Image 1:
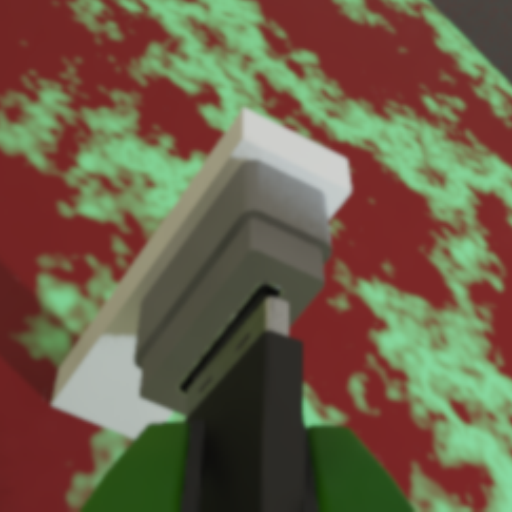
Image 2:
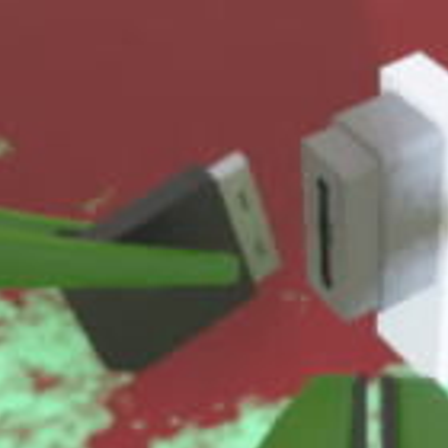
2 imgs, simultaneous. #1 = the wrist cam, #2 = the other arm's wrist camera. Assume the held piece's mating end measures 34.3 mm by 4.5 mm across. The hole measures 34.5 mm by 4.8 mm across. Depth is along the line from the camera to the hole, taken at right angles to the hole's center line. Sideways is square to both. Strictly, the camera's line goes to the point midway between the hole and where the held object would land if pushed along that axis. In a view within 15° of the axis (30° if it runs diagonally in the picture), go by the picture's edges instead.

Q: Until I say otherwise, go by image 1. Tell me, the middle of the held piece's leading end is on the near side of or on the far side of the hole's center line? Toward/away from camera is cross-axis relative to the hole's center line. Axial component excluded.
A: Near side
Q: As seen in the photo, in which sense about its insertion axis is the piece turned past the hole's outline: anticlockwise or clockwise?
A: anticlockwise
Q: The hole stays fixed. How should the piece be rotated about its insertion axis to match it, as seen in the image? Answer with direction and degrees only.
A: clockwise 4 degrees
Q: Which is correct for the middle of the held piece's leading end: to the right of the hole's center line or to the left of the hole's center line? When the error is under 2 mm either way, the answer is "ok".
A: ok
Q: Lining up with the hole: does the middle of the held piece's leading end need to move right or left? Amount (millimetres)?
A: Left, 1.5 mm
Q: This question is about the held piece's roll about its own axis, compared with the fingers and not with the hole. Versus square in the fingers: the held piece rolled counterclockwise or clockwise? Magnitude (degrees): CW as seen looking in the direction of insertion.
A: Clockwise, 26°
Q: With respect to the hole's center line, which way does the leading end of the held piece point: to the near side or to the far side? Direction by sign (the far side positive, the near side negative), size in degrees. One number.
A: -10
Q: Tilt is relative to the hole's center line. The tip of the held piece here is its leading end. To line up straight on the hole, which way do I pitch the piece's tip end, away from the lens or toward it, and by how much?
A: Away from the lens, 10°
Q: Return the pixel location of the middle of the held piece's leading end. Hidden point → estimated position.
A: (236, 349)
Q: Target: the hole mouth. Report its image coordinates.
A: (228, 341)
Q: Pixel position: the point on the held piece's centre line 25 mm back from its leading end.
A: (228, 484)
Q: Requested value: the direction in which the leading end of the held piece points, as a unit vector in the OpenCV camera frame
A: [0.05, -0.61, 0.79]
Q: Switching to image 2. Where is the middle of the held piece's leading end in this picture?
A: (259, 210)
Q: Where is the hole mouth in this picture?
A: (325, 235)
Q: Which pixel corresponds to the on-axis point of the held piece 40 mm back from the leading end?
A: (106, 310)
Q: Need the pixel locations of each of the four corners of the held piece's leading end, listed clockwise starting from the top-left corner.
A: (235, 149), (247, 159), (282, 266), (271, 256)
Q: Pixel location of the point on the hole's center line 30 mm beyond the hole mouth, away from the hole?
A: (210, 290)
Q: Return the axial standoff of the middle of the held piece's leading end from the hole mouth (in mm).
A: 13.7 mm
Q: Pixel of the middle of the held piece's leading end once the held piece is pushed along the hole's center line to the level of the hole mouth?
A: (311, 186)
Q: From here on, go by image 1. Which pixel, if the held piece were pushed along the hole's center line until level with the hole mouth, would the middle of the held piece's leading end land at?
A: (236, 294)
